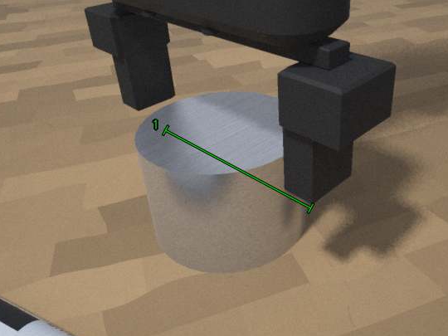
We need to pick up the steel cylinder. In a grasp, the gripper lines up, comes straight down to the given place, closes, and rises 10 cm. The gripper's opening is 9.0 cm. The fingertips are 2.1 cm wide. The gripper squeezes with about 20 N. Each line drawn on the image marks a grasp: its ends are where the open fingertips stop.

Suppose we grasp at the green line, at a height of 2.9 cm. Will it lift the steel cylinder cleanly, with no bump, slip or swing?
Yes.
